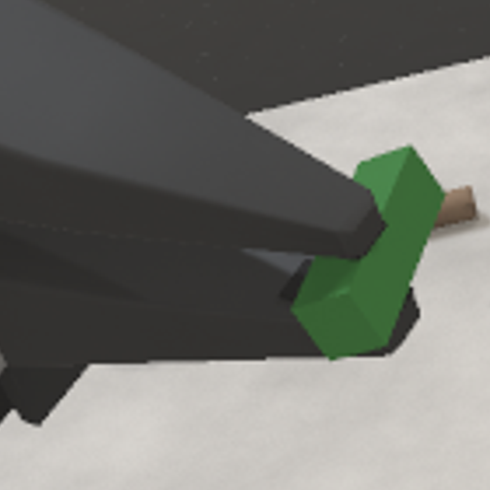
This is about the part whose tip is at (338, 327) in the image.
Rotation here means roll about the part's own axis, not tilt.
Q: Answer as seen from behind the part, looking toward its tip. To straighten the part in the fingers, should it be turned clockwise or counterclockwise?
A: counterclockwise
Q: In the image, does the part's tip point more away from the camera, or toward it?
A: toward
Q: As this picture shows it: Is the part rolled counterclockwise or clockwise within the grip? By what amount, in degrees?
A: counterclockwise, 17 degrees
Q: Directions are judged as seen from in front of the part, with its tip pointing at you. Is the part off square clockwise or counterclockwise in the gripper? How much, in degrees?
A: counterclockwise, 17 degrees
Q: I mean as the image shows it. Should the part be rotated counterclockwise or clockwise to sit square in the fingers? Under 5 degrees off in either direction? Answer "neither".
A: clockwise
